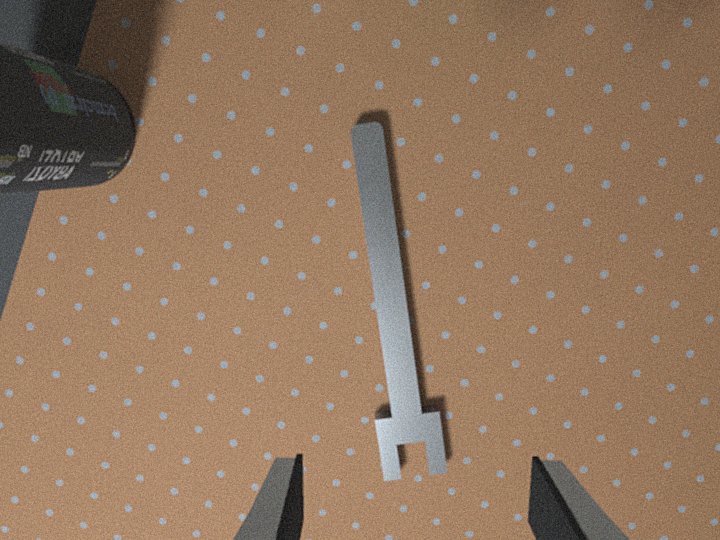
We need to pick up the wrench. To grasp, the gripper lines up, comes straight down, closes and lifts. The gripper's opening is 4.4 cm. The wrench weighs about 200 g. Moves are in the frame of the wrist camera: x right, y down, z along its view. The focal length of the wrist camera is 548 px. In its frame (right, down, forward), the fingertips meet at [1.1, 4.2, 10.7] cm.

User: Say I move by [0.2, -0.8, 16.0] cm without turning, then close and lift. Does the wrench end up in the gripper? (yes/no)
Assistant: yes
